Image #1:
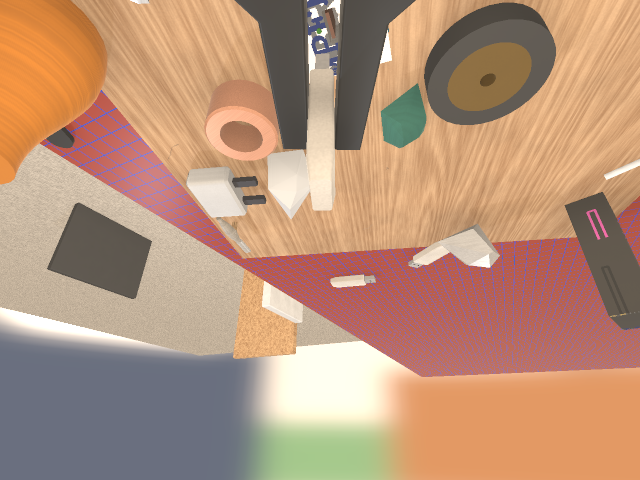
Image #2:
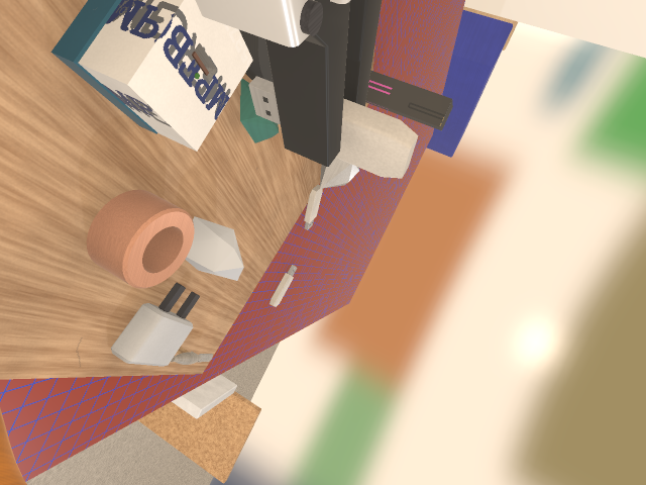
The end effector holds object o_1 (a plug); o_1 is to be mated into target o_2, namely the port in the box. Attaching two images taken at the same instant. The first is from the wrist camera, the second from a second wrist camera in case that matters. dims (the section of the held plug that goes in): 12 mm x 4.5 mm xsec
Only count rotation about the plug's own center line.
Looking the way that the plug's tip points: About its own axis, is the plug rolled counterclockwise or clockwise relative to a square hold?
Counterclockwise

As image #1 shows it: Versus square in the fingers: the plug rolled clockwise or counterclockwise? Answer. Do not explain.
Counterclockwise

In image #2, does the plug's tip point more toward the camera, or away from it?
Away

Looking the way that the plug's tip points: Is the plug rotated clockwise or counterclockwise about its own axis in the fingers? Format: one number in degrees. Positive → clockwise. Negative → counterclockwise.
-3

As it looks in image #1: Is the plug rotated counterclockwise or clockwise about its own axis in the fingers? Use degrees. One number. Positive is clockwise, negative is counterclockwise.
-3
